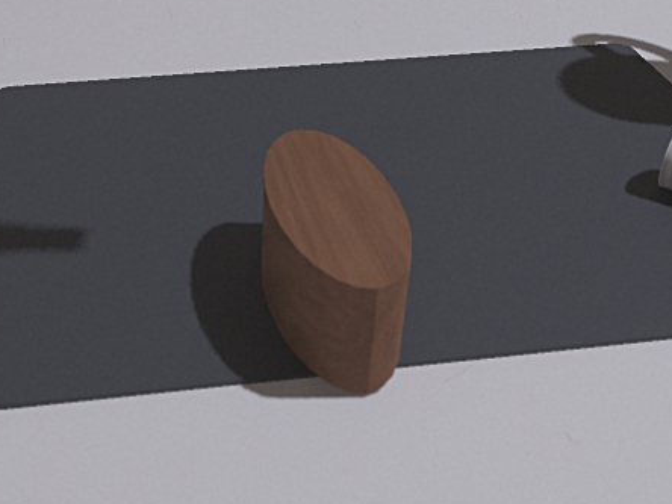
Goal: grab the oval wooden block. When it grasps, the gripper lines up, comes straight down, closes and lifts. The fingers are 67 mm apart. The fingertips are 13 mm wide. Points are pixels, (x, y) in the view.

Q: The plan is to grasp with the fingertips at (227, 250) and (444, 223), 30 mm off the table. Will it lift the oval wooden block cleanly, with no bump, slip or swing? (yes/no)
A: yes
